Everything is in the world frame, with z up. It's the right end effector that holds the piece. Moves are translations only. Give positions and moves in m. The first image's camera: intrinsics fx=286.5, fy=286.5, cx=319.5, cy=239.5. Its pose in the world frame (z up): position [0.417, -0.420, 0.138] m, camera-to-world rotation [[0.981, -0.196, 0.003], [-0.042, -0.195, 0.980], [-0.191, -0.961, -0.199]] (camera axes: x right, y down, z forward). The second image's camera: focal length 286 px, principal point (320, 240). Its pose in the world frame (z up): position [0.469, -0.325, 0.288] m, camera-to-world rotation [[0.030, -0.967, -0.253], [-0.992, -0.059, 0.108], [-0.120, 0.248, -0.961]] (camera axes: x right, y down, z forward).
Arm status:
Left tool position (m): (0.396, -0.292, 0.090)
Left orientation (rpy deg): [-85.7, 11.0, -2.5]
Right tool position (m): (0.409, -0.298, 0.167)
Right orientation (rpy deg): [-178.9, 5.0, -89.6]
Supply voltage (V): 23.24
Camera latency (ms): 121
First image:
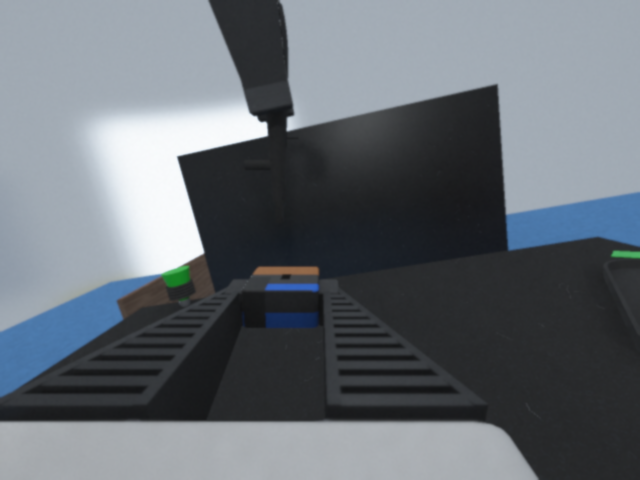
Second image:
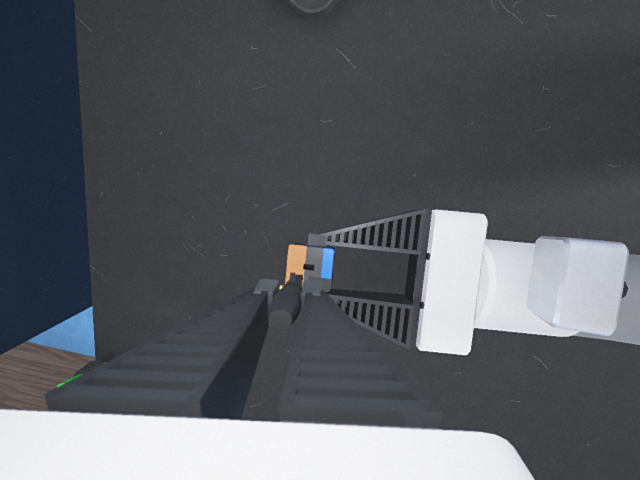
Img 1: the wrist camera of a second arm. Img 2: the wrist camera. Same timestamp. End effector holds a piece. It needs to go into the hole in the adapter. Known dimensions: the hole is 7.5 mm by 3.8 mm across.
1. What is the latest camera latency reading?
121 ms
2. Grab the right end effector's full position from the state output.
(0.409, -0.298, 0.167)
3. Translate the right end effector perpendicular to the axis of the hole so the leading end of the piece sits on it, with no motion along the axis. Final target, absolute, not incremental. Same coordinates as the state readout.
(0.411, -0.301, 0.167)
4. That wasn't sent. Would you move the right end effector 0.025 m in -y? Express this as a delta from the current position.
(0.000, -0.025, 0.000)
